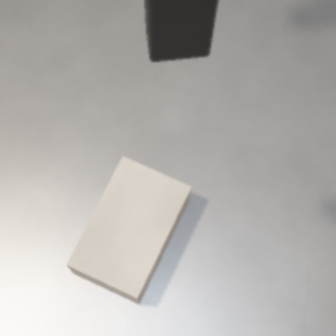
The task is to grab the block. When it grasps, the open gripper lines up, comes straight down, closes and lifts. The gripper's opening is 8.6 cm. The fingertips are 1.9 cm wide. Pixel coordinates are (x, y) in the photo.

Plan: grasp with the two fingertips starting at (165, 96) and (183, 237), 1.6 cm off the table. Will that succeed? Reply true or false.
false
